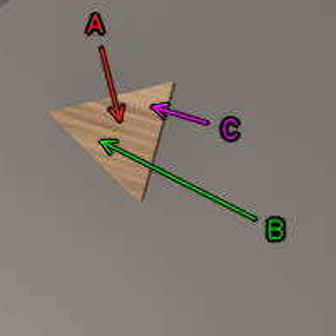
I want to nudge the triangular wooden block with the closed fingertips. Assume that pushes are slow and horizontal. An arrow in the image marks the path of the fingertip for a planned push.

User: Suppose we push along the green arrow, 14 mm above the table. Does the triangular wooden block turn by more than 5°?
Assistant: Yes
